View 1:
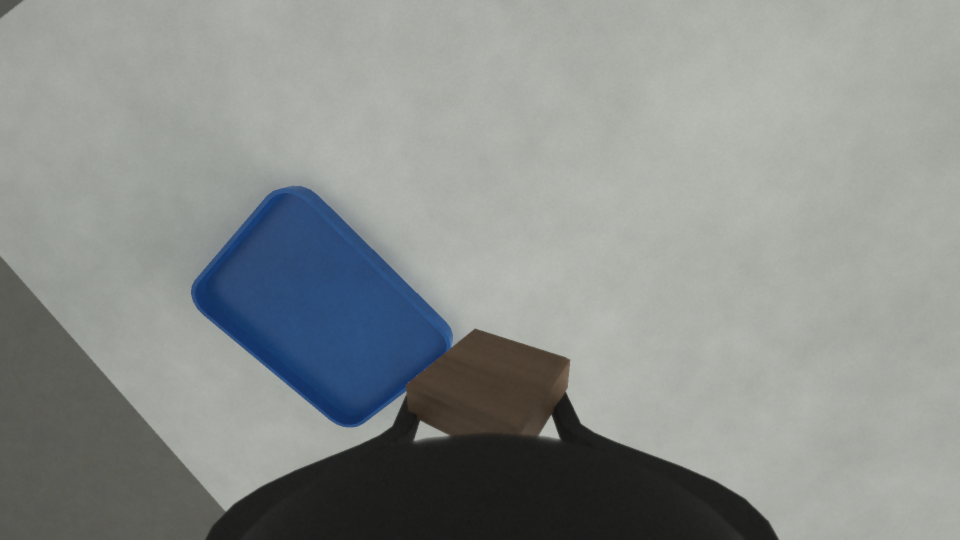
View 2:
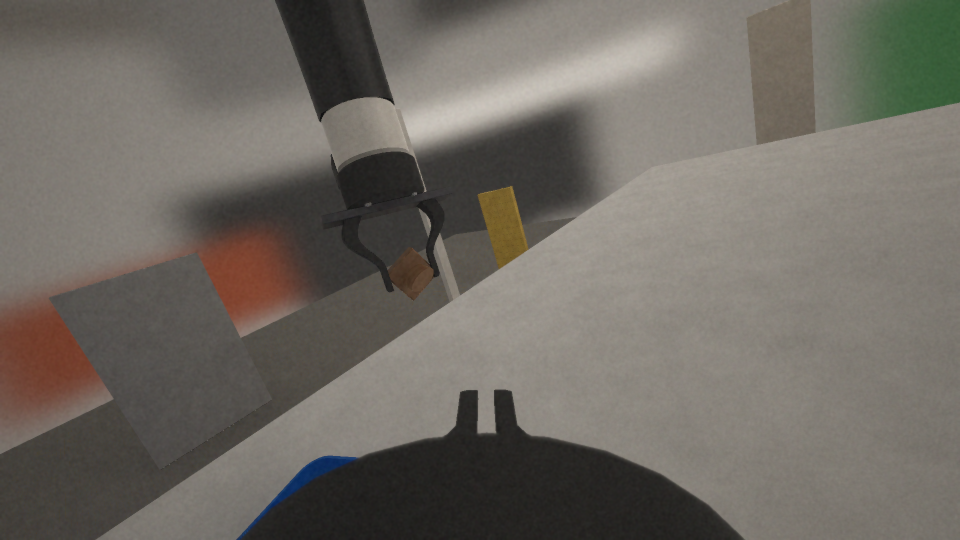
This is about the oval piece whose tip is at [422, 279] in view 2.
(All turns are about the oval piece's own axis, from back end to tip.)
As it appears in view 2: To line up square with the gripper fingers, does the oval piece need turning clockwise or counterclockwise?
Clockwise
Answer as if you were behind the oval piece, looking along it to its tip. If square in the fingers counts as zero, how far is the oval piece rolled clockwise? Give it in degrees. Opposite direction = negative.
+31.9
